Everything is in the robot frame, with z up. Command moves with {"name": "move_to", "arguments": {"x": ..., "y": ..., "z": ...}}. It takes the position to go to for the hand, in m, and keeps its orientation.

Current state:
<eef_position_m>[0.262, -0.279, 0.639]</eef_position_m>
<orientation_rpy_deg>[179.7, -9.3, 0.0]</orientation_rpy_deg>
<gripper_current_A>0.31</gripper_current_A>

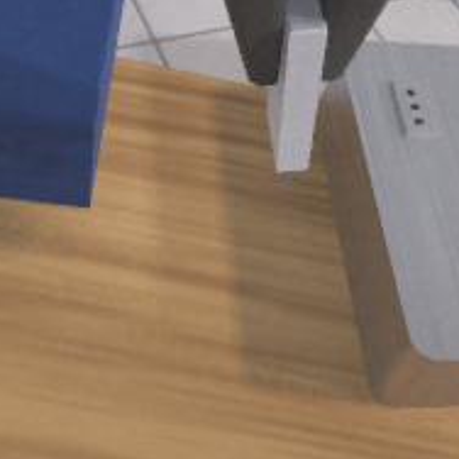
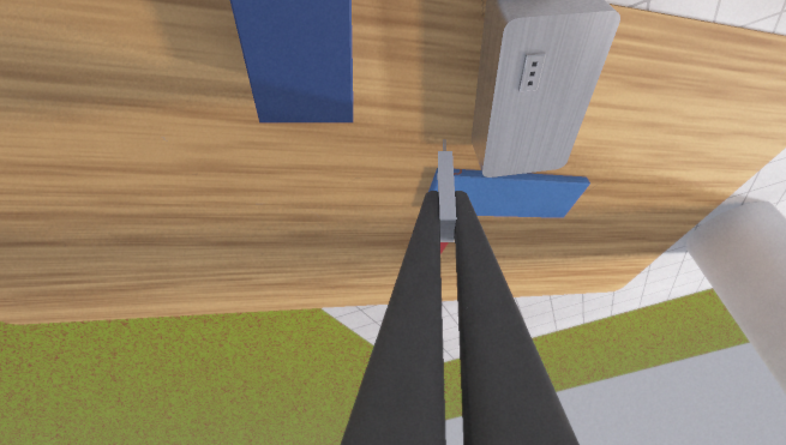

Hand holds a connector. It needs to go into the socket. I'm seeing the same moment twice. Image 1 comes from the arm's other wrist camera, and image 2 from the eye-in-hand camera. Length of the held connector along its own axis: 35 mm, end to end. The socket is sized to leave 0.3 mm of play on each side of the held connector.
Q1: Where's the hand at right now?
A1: [0.262, -0.279, 0.639]
